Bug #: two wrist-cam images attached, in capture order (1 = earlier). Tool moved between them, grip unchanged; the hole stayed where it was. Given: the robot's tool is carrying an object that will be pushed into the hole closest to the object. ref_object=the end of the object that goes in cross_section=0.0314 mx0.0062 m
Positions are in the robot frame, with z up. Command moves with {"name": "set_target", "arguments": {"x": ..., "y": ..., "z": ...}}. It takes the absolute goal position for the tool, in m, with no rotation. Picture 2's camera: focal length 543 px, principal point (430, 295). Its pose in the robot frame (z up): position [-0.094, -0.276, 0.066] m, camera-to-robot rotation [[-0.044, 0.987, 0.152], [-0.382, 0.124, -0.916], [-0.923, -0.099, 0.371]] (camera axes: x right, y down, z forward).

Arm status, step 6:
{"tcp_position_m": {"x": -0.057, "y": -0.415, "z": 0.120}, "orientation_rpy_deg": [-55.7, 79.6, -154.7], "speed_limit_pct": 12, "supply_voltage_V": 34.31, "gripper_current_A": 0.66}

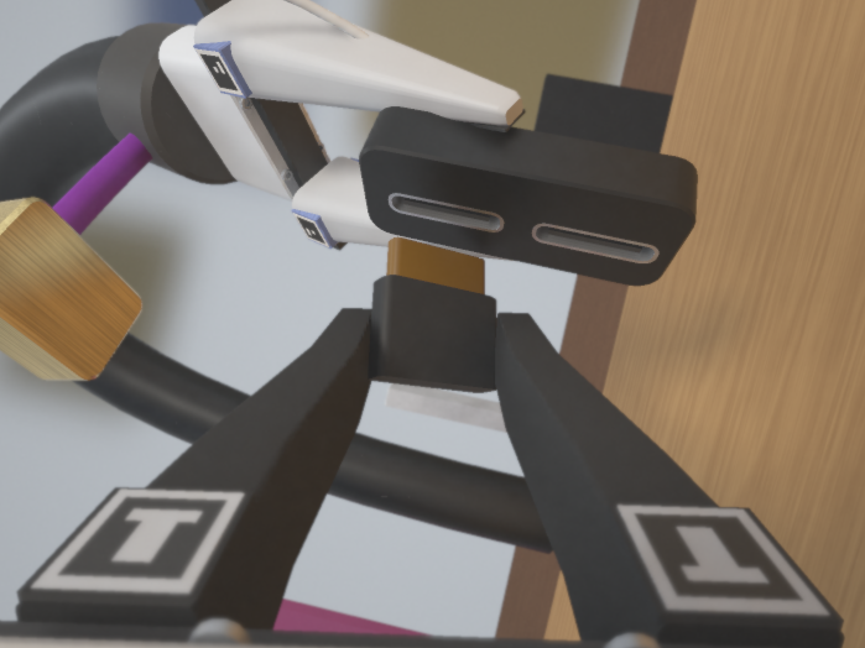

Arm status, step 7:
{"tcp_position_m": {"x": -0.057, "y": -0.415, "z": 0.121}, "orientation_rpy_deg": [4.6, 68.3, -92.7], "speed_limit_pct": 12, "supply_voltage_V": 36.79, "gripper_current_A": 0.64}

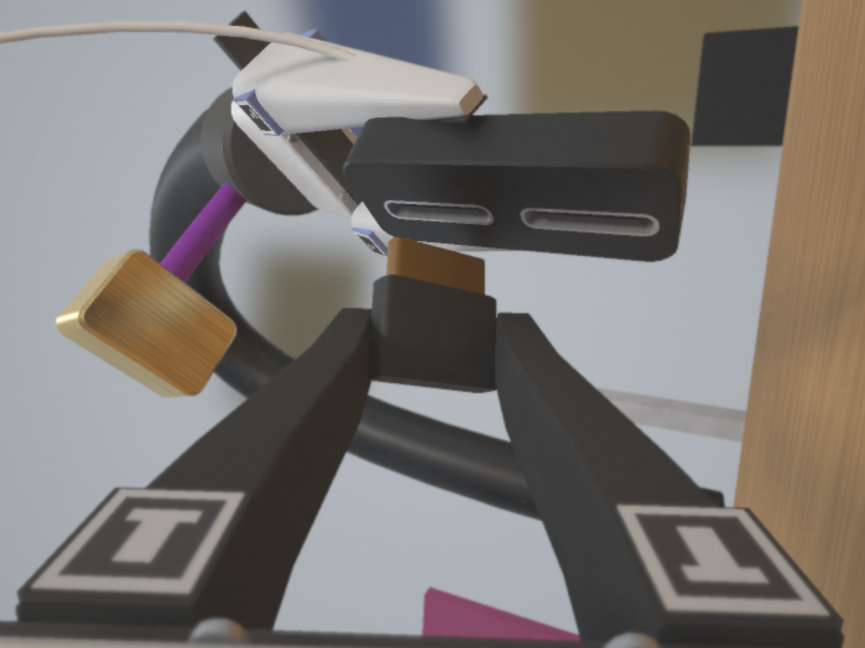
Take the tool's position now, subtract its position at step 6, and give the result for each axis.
{"x": 0.000, "y": 0.000, "z": 0.001}
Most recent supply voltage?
36.79 V
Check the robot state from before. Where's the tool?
{"x": -0.057, "y": -0.415, "z": 0.121}
